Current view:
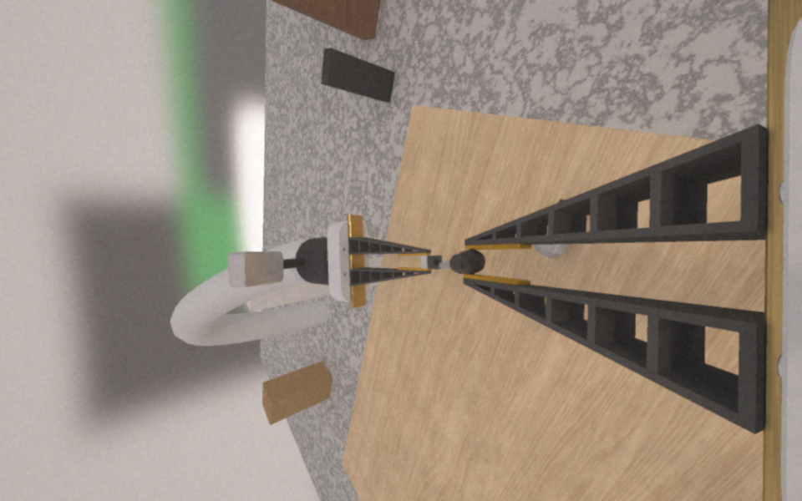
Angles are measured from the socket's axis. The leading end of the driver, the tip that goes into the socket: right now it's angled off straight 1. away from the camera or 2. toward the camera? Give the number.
1
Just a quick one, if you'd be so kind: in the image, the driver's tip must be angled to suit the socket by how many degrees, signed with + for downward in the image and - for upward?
-2°
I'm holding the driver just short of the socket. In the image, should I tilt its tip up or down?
Up
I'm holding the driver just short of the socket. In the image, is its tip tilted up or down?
Down
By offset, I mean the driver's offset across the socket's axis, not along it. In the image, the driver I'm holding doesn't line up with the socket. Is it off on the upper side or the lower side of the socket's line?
lower
